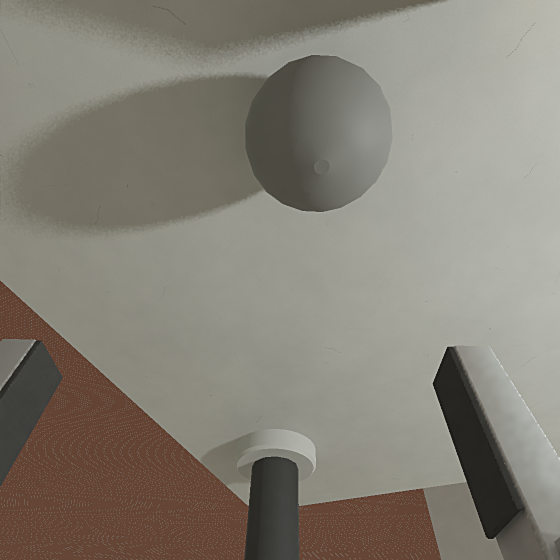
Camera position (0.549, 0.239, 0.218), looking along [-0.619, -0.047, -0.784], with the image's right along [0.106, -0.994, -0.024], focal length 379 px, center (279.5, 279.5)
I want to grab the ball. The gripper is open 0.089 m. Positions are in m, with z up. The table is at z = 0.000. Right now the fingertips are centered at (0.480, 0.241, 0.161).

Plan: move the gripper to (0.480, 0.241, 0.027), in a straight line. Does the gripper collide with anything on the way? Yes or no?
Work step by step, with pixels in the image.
Path of the gripper's tip: (244, 362) to (270, 153)
Height above the table: 0.161 m to 0.027 m
After 0.101 m, a finger hits the ball at (371, 167).
Answer: Yes
